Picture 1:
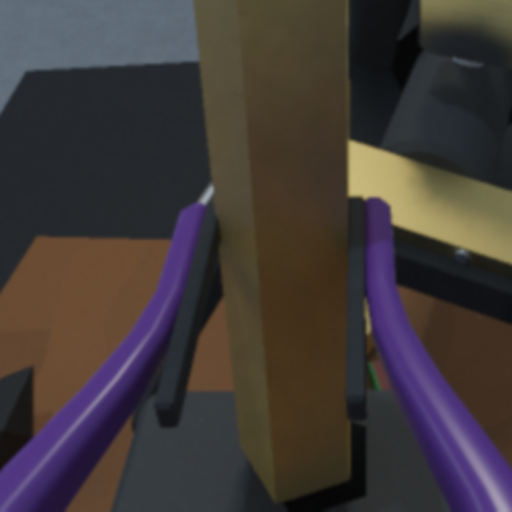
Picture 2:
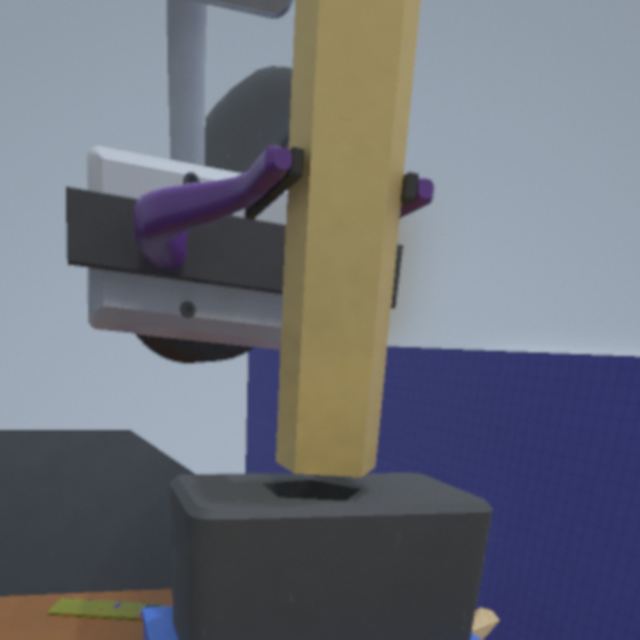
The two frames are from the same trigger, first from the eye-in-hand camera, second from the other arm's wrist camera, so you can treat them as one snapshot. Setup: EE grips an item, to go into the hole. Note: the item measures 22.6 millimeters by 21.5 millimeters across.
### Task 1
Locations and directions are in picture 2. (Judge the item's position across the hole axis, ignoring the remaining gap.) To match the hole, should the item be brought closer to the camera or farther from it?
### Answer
Closer
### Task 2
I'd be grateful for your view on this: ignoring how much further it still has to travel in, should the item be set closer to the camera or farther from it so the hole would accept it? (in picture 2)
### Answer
closer
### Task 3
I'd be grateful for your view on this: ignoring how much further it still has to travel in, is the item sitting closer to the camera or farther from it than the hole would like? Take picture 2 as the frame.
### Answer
farther
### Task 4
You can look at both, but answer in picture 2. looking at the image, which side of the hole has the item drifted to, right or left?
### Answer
right
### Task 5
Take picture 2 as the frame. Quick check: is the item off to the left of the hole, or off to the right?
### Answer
It's off to the right.
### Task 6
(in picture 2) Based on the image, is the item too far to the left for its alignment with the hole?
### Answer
No
